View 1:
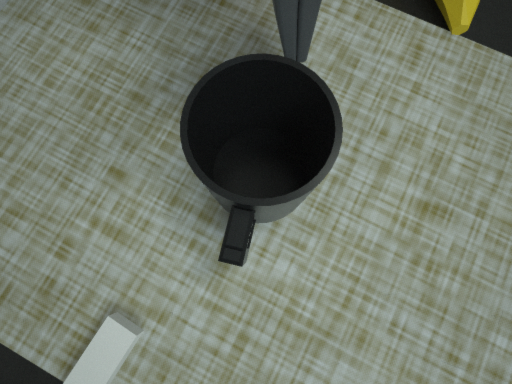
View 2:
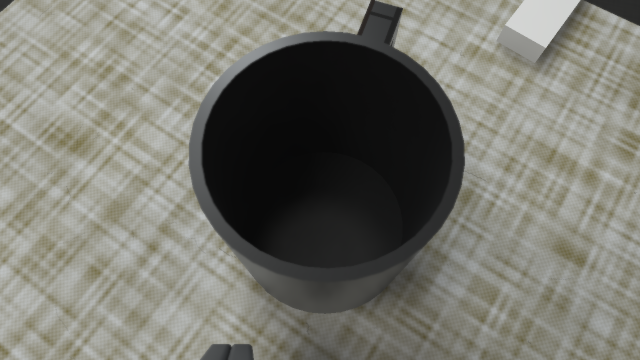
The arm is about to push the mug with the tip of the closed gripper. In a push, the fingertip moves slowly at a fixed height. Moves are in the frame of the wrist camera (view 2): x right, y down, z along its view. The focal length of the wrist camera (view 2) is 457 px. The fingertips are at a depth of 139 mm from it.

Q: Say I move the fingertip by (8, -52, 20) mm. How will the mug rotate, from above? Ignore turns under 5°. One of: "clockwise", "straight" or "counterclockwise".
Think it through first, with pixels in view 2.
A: The push goes from (232, 350) to (265, 180).
In view 2, it goes mostly up.
The center of mass is at (330, 185). Projected to the push's height, it's at (331, 168).
The push's line passes left of the center of mass.
Pushing up, left of the center of mass, turns it clockwise.
Answer: clockwise
